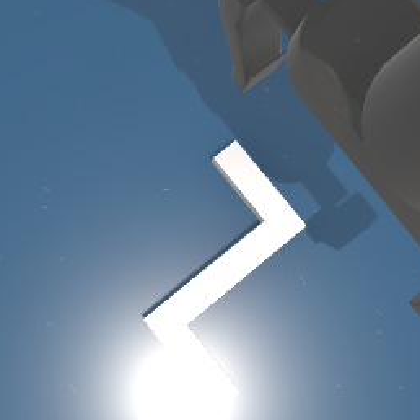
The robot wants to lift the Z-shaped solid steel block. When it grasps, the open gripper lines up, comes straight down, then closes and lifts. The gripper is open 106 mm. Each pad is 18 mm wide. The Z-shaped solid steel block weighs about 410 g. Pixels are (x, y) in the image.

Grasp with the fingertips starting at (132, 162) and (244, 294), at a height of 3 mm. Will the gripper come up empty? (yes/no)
no
